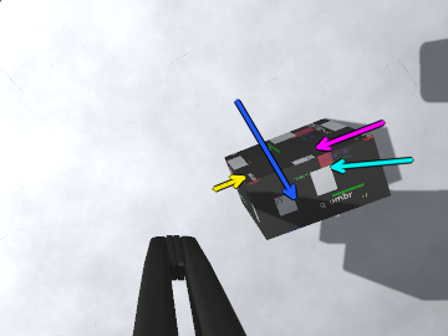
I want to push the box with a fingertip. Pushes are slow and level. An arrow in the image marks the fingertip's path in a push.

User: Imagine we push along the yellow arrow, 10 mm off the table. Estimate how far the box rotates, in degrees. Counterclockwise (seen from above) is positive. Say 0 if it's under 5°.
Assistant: 0
